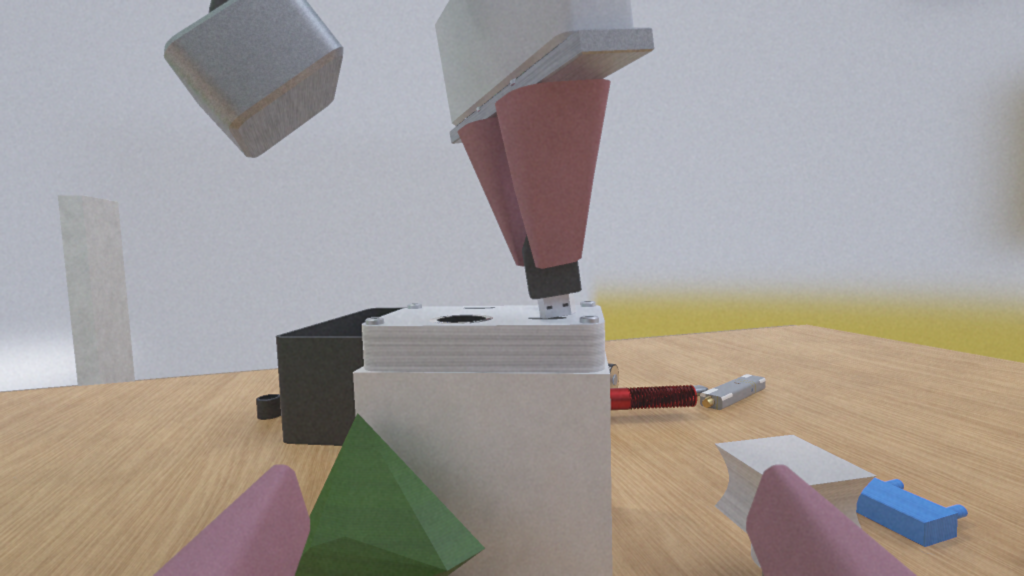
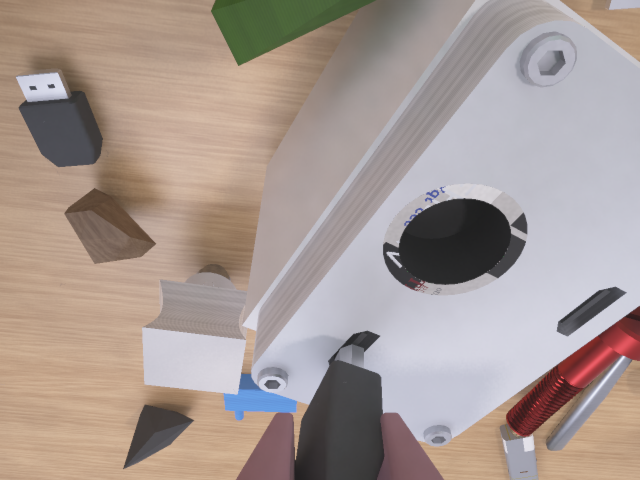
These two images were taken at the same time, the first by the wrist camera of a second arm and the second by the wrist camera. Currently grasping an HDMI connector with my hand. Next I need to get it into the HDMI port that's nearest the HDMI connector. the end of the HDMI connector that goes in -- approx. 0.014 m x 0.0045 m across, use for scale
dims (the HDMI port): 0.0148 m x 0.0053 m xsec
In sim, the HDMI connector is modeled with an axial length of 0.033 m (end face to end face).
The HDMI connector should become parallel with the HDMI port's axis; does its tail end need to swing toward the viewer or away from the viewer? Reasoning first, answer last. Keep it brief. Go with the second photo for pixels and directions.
Tip at (341, 367)
20 mm back along its center line: (337, 444)
If it were straight, that would be at (346, 456)
The difference has a component of 10.3 px toward the viewer
At about 2.84 px/mm, that's 10.3 / 2.84 = 3.6 mm
Its tail end leans asin(3.6 / 20) = 10° that way, so its tip points away from the viewer
So: away

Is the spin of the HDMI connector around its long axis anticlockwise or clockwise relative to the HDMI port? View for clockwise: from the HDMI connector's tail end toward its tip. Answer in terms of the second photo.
anticlockwise

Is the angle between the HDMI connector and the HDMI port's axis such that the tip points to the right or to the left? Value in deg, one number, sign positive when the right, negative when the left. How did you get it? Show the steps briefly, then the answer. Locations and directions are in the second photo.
Tip at (341, 367)
20 mm back along its center line: (337, 444)
If it were straight, that would be at (346, 456)
The difference has a component of 7.9 px to the left
At about 5.48 px/mm, that's 7.9 / 5.48 = 1.4 mm
Its tail end leans asin(1.4 / 20) = 4° that way, so its tip points to the right
So: +4

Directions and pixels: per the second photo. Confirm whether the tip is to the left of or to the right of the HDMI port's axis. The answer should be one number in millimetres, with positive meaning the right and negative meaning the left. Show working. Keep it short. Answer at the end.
Tip at (341, 367), HDMI port at (350, 351)
Gap along the axis ≈ 1.1 mm
Pushed straight in, it lands at (341, 363)
Its miss has a component of 9.8 px to the left
Scale that way ≈ 4.64 px/mm
Offset = 9.8 / 4.64 = 2.1 mm
So: -2.1

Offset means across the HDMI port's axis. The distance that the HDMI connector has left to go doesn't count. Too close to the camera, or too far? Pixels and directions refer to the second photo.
Too far.

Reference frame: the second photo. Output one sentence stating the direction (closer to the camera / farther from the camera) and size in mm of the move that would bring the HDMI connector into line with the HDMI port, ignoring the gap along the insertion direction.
Move it 3.8 mm closer to the camera.

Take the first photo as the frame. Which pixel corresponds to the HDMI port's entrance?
(547, 318)

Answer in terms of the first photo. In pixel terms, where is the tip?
(558, 315)

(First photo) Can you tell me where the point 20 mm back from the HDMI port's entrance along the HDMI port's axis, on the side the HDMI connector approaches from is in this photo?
(545, 266)

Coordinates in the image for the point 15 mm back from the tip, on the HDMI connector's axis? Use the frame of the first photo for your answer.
(552, 277)

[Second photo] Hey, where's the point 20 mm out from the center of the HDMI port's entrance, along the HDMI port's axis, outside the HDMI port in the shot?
(356, 439)

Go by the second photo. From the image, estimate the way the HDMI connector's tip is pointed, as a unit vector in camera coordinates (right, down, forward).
[0.08, -0.47, 0.88]

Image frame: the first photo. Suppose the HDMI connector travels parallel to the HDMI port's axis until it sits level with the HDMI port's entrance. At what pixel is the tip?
(558, 318)

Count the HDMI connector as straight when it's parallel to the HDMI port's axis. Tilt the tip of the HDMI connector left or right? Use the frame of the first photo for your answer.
Left

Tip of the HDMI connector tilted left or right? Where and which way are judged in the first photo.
Right
